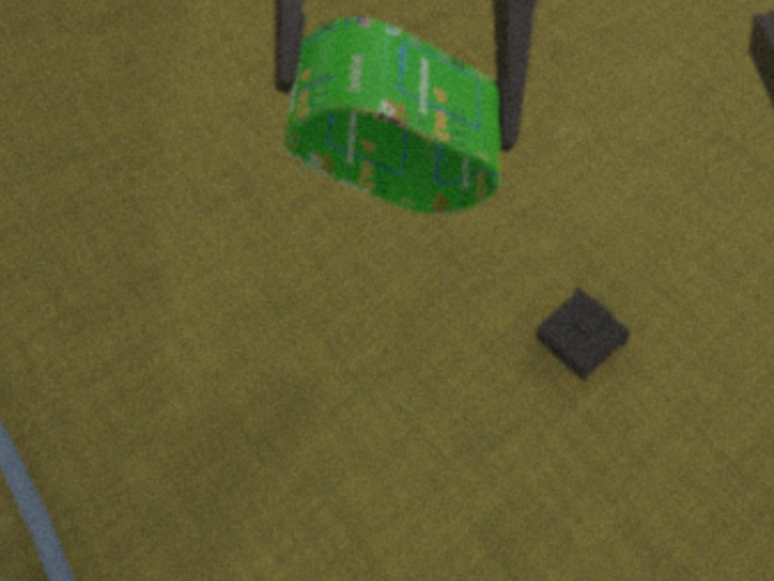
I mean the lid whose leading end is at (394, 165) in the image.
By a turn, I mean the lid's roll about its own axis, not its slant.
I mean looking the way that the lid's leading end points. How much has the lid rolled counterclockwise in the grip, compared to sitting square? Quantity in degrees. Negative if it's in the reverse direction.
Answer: 15
